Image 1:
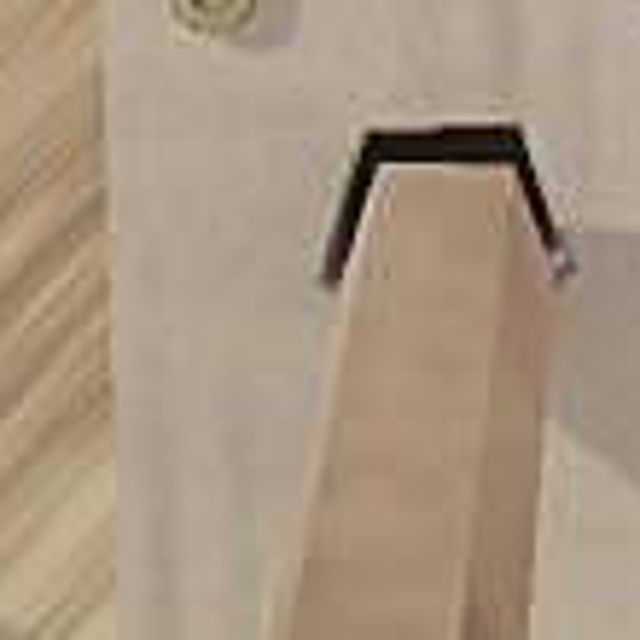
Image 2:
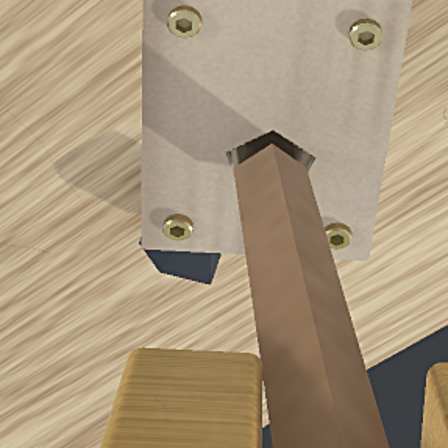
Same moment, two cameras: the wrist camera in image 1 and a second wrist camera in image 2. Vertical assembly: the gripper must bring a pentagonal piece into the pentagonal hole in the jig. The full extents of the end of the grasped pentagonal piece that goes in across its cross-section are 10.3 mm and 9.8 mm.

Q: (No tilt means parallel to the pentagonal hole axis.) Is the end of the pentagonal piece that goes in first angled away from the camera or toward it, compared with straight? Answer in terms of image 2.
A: away
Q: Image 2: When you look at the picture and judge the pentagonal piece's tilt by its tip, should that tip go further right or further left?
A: The tip should go further right.
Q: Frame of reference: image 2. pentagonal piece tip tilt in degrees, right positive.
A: -8
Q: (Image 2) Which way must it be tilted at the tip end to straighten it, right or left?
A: right
